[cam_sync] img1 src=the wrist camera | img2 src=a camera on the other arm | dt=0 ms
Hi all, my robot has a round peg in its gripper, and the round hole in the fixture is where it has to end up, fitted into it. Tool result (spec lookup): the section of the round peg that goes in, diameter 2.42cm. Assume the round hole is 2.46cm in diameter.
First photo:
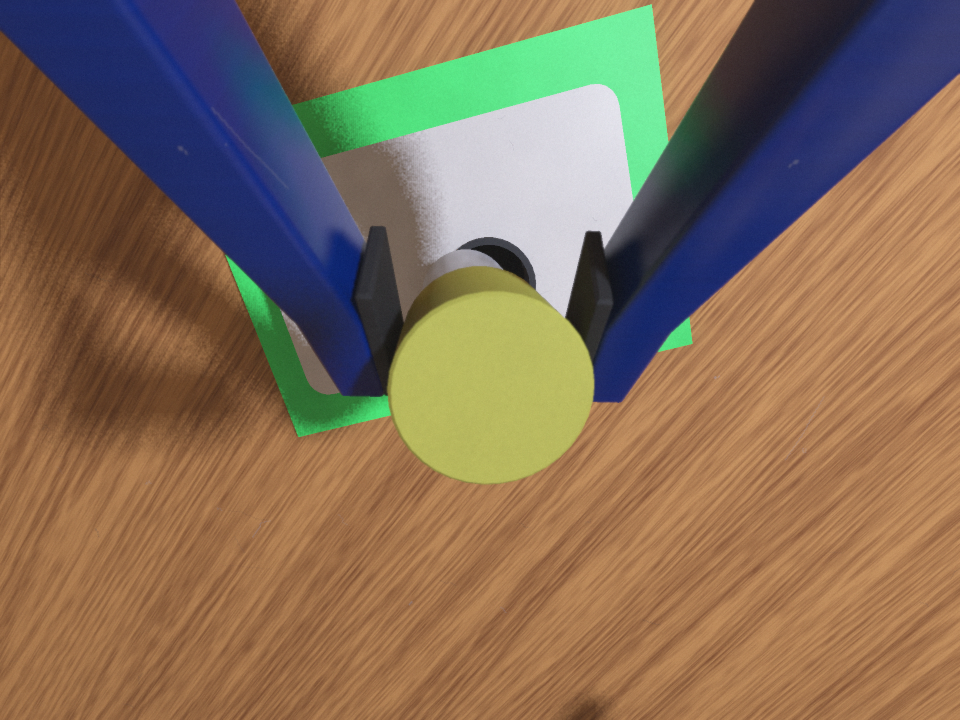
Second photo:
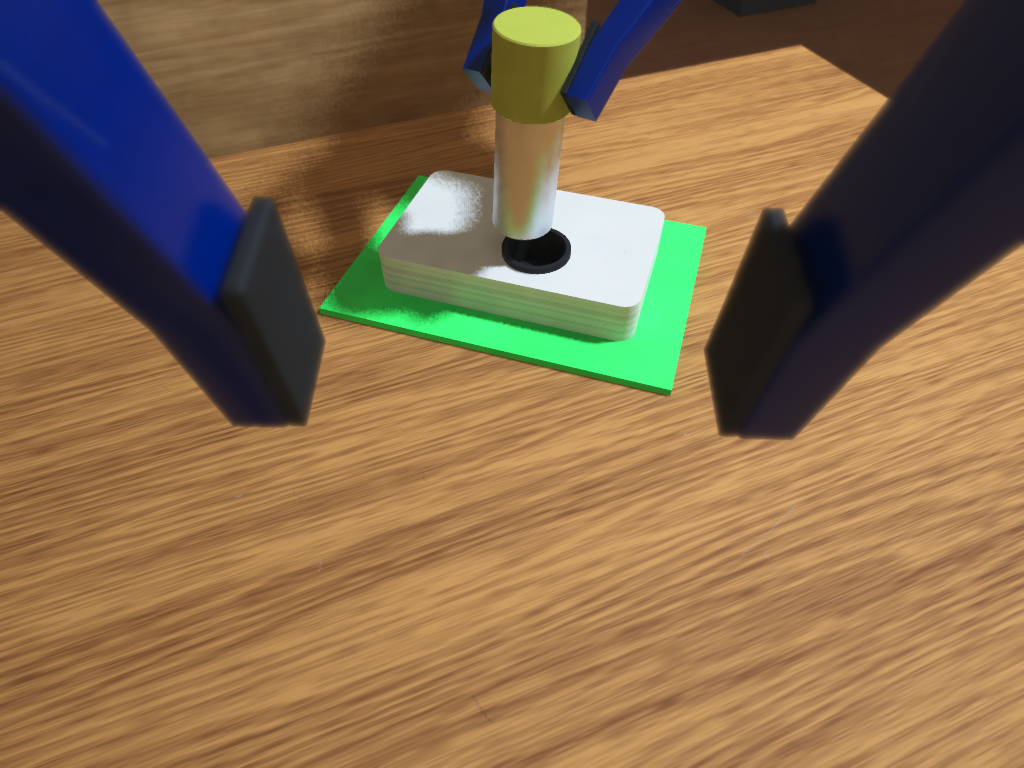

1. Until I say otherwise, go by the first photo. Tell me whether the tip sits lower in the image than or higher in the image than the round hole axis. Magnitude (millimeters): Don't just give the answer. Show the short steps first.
Tip at (465, 292), round hole at (488, 286)
Gap along the axis ≈ 8.5 mm
Pushed straight in, it lands at (465, 287)
Its miss has a component of 0.4 px down in the image
Scale that way ≈ 3.34 px/mm
Offset = 0.4 / 3.34 = 0.1 mm
So: Lower, 0.1 mm
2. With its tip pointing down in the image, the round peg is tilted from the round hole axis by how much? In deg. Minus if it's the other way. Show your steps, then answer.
Tip at (465, 292)
50 mm back along its center line: (478, 340)
If it were straight, that would be at (461, 339)
The difference has a component of 1.3 px down in the image
At about 5.19 px/mm, that's 1.3 / 5.19 = 0.3 mm
Its rear end leans asin(0.3 / 50) = 0° that way
So: 0
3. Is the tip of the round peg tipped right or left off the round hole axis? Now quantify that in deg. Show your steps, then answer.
Tip at (465, 292)
50 mm back along its center line: (478, 340)
If it were straight, that would be at (461, 339)
The difference has a component of 16.5 px right
At about 5.38 px/mm, that's 16.5 / 5.38 = 3.1 mm
Its rear end leans asin(3.1 / 50) = 4° that way, so its tip points left
So: Left, 4 deg
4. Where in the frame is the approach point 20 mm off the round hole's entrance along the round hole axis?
(490, 299)
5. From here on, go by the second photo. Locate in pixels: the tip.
(522, 224)
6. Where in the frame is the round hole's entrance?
(536, 246)
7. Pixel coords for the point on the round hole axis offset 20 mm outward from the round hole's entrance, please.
(537, 204)
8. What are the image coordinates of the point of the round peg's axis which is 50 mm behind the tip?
(530, 106)
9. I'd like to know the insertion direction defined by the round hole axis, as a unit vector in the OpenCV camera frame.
[0.00, 0.66, 0.75]
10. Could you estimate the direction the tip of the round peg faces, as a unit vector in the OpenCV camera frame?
[-0.05, 0.63, 0.78]
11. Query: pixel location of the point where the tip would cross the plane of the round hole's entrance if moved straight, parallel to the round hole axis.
(522, 241)
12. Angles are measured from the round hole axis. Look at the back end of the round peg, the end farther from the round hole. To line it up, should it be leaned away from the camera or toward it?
Away
